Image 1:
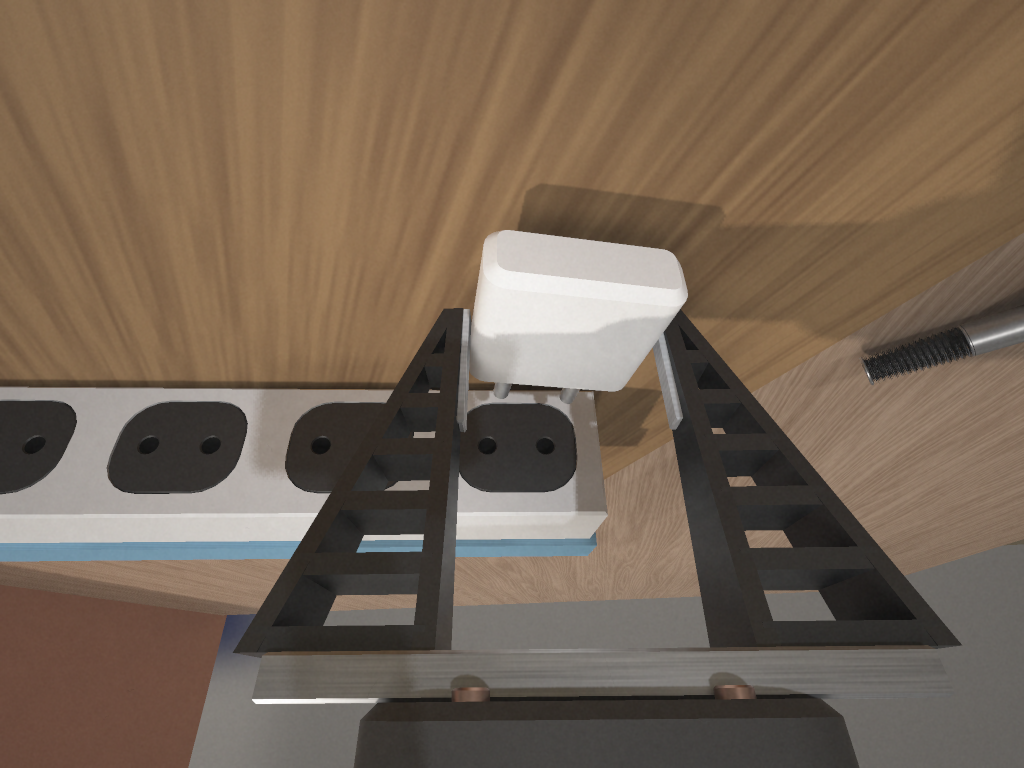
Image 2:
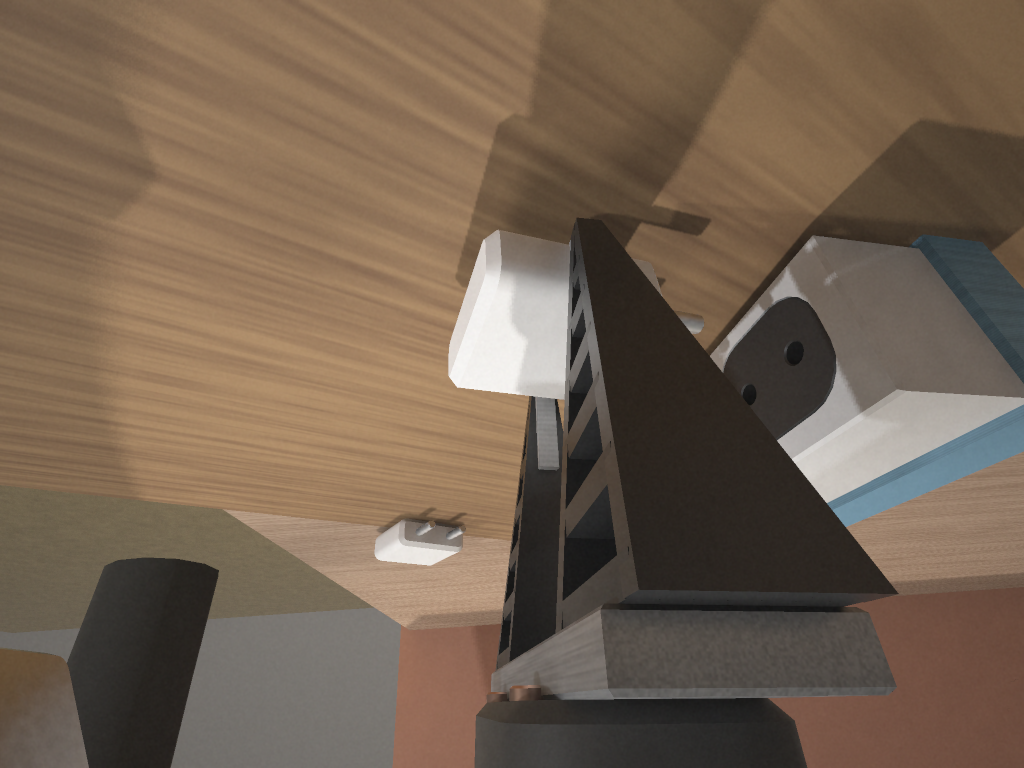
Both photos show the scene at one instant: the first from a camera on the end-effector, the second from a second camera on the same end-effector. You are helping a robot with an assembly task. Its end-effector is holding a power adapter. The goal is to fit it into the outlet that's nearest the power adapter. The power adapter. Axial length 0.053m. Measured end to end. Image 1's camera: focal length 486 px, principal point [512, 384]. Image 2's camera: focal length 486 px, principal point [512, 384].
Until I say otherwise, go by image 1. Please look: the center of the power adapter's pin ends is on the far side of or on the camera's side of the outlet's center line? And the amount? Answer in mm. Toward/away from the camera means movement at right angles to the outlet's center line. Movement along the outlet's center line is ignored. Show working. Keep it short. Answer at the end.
Image 1: tip at [533, 395], outlet at [516, 445]
Image 2: tip at [676, 349], outlet at [769, 375]
Let g be the gap along the axis, d the offset away from image 1's camera, and s the offset to the right in image 1
s ≈ 2.8 mm
In image 1 it looks 14.5 mm out along the axis: 0.4 g + 0.92 d - 0.02 s = 14.5
In image 2 it looks 20.8 mm out along the axis: 0.78 g + 0.29 d - 0.55 s = 20.8
Solving: g = 27.1 mm, d = 4.0 mm
Answer: 4.0 mm to the far side

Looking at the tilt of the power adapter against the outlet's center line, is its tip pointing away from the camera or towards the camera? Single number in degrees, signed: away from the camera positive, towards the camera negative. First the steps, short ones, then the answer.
If it were straight, the power adapter would be seen about 30° from end-on
It's seen about 32° from end-on
Its tail end leans 32 - 30 = 2° away from the camera, so its tip points towards the camera
Answer: -2
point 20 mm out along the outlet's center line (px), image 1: [520, 418]
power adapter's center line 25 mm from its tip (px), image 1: [554, 345]
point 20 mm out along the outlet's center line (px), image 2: [699, 370]
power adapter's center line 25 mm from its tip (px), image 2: [584, 334]
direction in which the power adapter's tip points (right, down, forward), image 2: [0.95, 0.12, 0.28]
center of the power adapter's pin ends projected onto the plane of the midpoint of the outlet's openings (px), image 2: [772, 355]
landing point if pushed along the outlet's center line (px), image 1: [526, 435]
